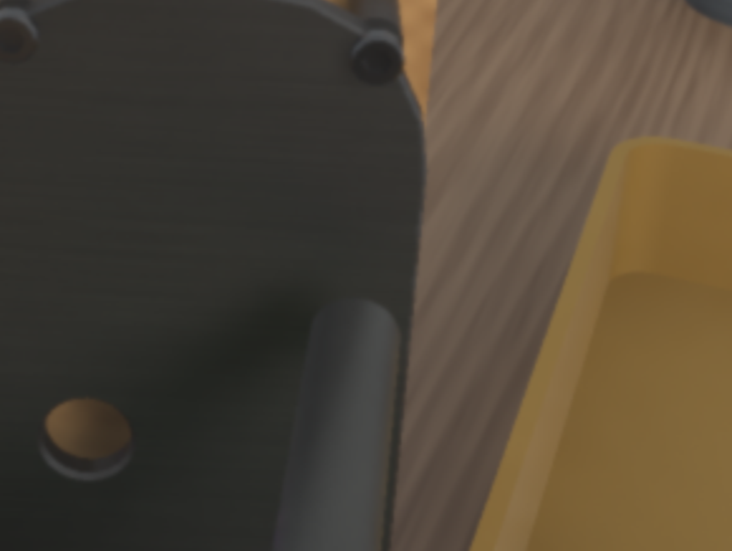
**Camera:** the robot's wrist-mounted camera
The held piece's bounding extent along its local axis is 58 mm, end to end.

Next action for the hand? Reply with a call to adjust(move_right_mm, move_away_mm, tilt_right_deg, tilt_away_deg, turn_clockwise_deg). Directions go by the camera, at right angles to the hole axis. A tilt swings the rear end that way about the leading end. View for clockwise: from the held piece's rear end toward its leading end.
adjust(-23.9, 21.1, 6, -2, 0)
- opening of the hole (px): [86, 439]
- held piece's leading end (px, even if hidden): [355, 331]
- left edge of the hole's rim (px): [42, 435]
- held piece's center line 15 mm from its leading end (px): [341, 441]
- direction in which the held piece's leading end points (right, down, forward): [0.11, -0.37, 0.92]
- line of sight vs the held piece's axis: 35°
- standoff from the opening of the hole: 9.7 mm
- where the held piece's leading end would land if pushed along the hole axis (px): [353, 273]
